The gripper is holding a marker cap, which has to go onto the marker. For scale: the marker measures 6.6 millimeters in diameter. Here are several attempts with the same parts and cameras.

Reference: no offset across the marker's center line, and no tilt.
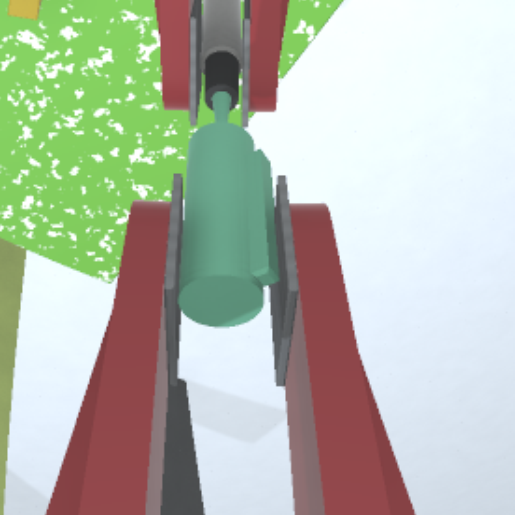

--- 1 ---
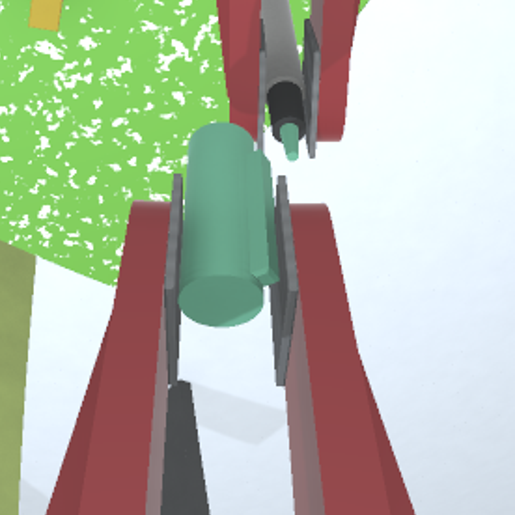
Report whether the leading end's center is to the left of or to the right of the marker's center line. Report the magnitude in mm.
11 mm left
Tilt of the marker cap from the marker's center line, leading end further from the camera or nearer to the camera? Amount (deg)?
0°
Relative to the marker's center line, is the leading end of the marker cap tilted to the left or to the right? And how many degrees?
0°
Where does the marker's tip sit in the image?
(292, 156)
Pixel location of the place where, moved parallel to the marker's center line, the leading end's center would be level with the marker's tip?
(221, 135)

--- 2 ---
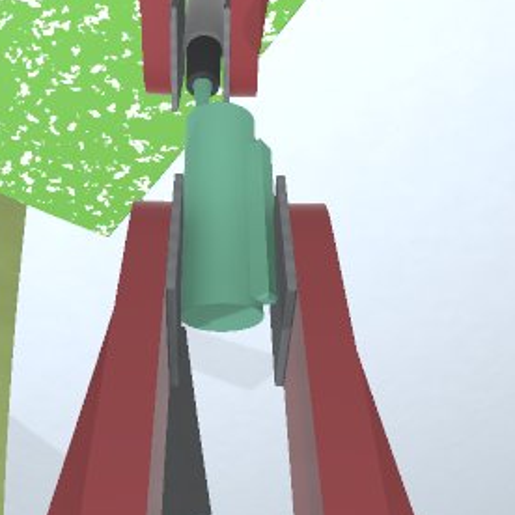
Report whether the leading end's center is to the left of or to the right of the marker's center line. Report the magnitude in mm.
3 mm right
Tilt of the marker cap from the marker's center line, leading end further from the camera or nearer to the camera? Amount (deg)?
13° nearer
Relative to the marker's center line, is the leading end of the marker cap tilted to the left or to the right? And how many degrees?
1° left
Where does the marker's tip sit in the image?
(201, 111)
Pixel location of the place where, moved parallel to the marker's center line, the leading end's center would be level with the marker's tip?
(220, 85)

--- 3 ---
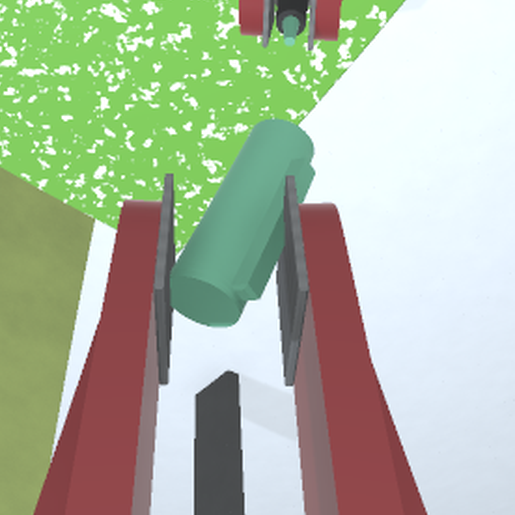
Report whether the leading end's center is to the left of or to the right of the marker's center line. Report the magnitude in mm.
0 mm
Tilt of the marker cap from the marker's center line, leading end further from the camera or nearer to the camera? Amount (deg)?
6° nearer
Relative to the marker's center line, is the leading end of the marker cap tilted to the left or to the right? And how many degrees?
15° right
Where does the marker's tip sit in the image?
(289, 41)
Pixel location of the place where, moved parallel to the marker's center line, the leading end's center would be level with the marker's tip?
(290, 51)

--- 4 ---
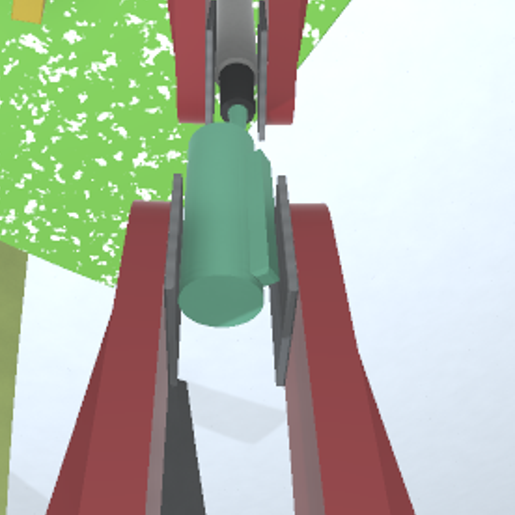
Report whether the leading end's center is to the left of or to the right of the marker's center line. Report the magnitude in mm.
3 mm left
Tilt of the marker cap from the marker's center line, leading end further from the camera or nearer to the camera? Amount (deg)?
0°
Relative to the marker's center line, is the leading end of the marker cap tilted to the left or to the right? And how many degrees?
0°
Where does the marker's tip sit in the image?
(238, 138)
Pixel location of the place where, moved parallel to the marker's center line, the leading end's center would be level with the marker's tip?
(221, 136)

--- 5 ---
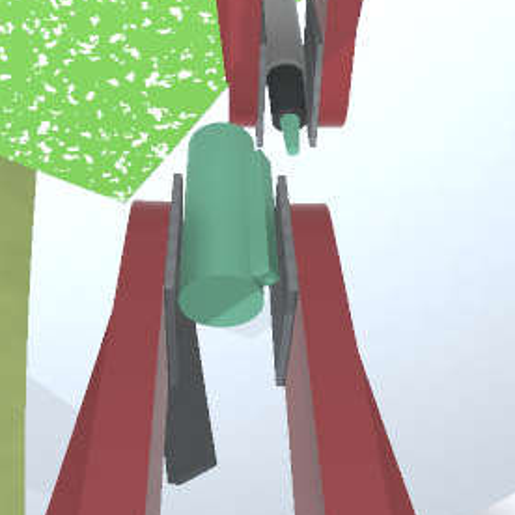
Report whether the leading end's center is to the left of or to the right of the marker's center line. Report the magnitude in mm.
11 mm left
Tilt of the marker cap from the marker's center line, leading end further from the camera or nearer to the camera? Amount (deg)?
9° further
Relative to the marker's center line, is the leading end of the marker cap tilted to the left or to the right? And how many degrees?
0°
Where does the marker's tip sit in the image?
(293, 151)
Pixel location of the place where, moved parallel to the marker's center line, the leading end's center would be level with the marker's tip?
(221, 143)

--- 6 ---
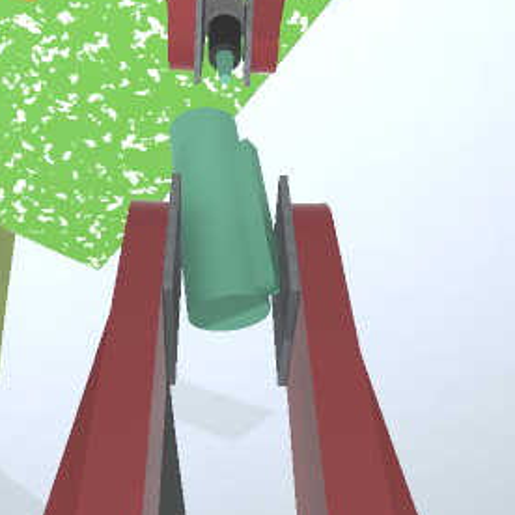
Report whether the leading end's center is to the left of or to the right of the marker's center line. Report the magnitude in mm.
3 mm left
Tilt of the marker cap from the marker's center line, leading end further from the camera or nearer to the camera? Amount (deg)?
12° nearer
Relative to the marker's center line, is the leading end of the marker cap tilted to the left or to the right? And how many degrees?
7° left
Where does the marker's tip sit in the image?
(224, 79)
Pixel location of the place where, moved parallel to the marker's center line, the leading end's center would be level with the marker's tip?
(205, 76)

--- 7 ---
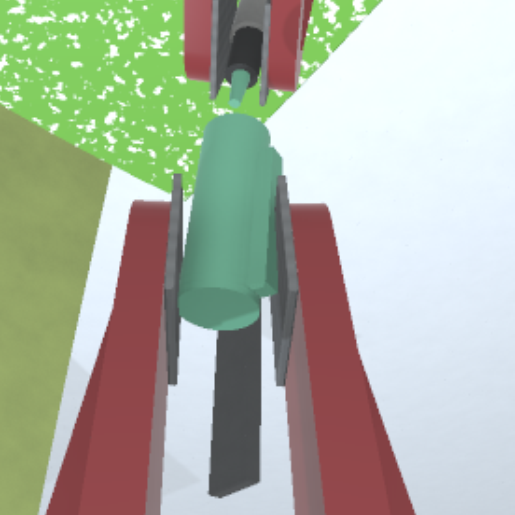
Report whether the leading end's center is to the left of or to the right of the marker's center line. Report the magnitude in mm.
2 mm right
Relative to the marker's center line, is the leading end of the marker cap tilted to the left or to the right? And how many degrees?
5° left
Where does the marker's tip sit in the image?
(234, 103)
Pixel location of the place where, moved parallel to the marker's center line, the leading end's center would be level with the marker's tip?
(247, 91)
